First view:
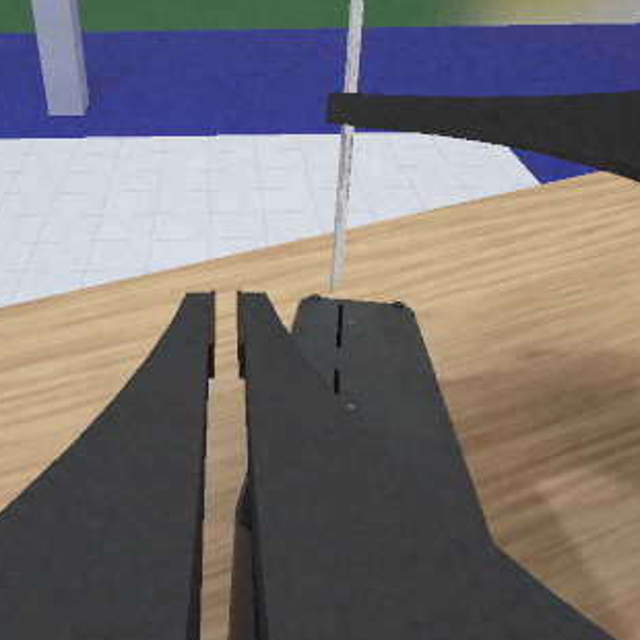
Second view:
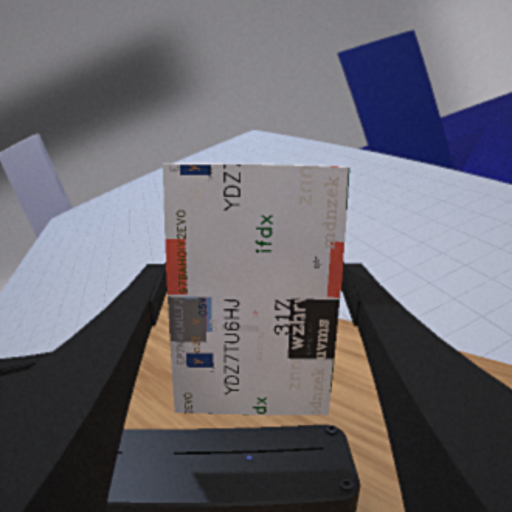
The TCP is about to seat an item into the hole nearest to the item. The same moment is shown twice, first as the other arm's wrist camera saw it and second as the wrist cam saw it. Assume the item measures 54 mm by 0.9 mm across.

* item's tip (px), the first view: (337, 276)
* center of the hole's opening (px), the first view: (340, 323)
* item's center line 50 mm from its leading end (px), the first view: (349, 114)
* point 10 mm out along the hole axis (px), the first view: (342, 294)
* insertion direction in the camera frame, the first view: [-0.05, 0.96, 0.27]
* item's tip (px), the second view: (251, 414)
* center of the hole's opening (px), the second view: (248, 451)
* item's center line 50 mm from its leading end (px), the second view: (254, 280)
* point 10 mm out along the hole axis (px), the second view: (248, 430)
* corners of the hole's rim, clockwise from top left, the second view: (176, 451), (320, 447), (321, 449), (175, 454)
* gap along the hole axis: 15.4 mm
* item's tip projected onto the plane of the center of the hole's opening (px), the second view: (251, 447)
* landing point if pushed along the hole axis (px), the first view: (332, 322)

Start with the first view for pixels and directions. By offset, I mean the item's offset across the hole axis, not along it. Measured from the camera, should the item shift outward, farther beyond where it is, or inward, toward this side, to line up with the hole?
Inward

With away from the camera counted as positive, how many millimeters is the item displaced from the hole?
1.2 mm

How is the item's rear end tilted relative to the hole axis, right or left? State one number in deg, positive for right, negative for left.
-1

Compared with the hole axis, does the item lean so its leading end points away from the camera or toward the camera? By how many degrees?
toward, 1 deg

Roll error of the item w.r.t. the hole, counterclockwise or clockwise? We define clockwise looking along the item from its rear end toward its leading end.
clockwise

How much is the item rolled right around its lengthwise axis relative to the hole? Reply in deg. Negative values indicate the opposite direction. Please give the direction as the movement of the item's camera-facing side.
-3

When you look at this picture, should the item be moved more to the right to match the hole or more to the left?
right

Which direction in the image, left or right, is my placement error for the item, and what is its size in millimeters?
Left, 2.4 mm
